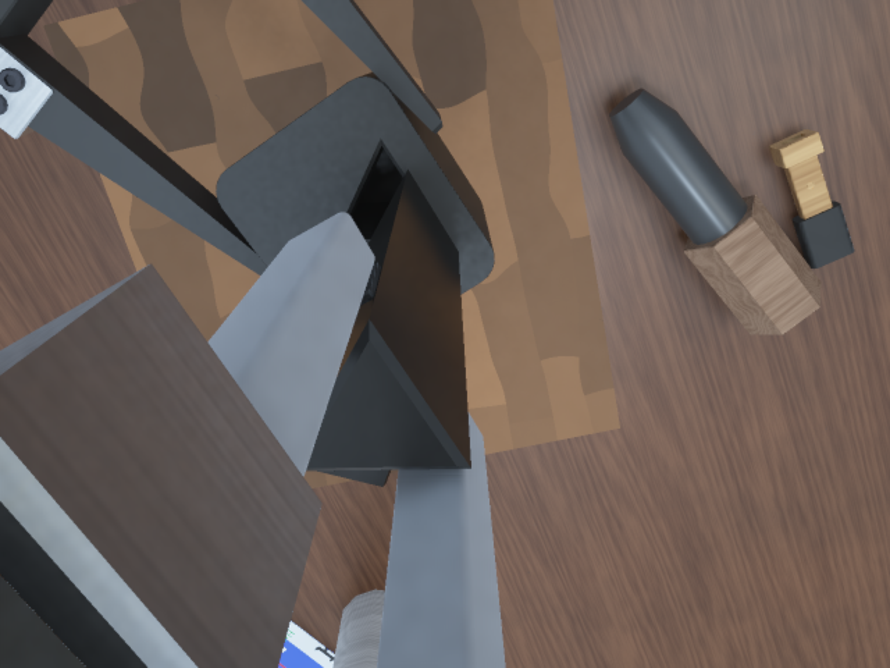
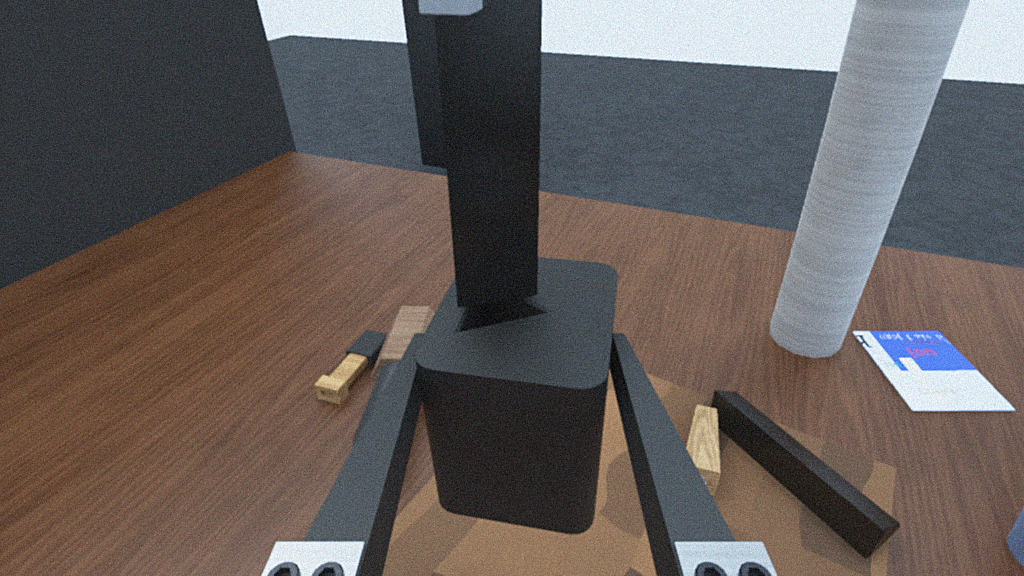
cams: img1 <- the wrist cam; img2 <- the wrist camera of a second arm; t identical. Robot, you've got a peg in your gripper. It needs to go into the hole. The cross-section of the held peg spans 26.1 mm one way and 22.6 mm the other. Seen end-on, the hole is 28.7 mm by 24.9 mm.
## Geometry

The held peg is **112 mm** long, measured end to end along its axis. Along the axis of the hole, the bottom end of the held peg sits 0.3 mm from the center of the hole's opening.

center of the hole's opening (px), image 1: (386, 208)
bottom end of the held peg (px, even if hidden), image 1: (410, 224)
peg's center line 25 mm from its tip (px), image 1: (405, 249)
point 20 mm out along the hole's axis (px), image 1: (380, 225)
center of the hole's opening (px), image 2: (496, 305)
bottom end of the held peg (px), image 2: (492, 291)
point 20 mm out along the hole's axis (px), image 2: (493, 251)
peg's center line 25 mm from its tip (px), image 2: (490, 223)
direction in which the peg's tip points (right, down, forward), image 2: [0.00, 0.84, 0.55]
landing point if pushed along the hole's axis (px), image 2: (492, 292)
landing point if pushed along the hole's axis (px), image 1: (410, 223)
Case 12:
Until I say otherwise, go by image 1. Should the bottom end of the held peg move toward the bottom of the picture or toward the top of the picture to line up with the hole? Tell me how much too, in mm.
4.1 mm up
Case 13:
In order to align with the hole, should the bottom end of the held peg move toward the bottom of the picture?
no
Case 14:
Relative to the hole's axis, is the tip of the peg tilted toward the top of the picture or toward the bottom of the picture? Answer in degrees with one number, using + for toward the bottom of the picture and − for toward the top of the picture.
-1
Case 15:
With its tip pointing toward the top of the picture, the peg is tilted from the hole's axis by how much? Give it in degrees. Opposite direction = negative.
1
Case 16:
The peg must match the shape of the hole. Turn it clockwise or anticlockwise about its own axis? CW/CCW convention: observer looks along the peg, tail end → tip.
anticlockwise
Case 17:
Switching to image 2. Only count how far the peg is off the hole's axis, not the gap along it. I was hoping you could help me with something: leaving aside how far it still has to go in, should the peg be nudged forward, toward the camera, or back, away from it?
forward
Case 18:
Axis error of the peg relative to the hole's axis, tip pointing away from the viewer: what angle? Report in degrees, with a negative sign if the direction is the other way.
-1
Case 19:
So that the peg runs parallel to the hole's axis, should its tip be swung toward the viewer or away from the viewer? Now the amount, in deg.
1° away
